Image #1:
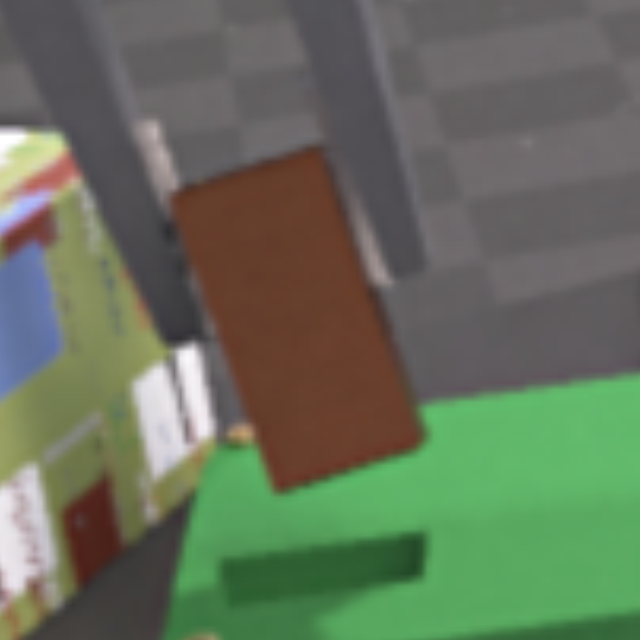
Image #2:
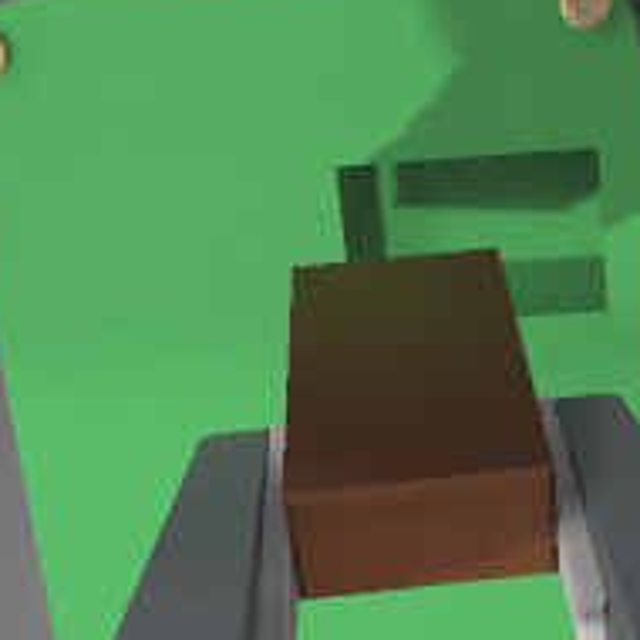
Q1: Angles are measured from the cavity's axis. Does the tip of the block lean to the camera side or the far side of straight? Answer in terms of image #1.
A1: It leans to the camera side, by 15°.
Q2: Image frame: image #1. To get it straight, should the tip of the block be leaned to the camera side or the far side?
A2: Lean it 15° to the far side.
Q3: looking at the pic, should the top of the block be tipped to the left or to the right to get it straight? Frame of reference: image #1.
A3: right
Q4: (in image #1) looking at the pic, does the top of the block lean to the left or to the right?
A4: left
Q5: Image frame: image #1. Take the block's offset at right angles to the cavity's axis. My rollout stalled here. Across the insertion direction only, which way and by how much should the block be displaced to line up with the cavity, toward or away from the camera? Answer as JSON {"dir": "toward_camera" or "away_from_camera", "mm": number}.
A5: {"dir": "toward_camera", "mm": 2.7}
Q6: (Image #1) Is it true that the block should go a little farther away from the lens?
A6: No
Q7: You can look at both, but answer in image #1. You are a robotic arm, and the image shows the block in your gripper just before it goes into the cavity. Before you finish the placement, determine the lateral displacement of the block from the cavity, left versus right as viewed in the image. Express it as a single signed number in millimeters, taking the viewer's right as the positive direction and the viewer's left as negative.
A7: +6.6 mm
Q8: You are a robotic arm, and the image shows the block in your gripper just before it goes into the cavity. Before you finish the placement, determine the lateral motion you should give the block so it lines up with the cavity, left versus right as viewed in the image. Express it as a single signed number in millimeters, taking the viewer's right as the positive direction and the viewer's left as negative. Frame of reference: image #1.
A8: -6.6 mm
